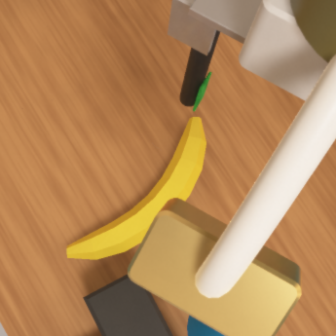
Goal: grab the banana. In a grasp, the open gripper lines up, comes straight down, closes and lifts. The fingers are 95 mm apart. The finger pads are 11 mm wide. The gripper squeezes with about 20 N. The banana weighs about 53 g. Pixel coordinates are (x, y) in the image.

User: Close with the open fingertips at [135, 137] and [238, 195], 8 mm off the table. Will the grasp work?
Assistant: Yes.
